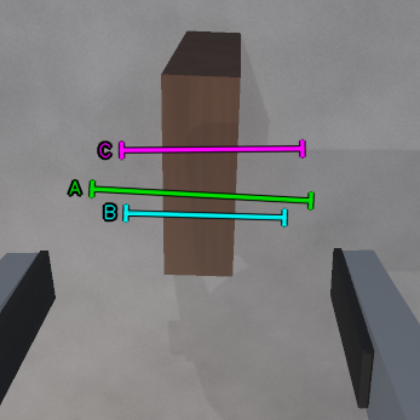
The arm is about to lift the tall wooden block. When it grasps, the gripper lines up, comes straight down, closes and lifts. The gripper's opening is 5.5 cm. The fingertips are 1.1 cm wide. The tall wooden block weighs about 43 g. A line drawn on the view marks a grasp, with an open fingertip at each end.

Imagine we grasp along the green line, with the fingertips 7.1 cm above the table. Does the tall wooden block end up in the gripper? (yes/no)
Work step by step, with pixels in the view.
Open fingertips: (92, 188) and (310, 200)
Way in: clear.
Between the pads: nothing. They close 0.7 cm short of it.
Answer: no
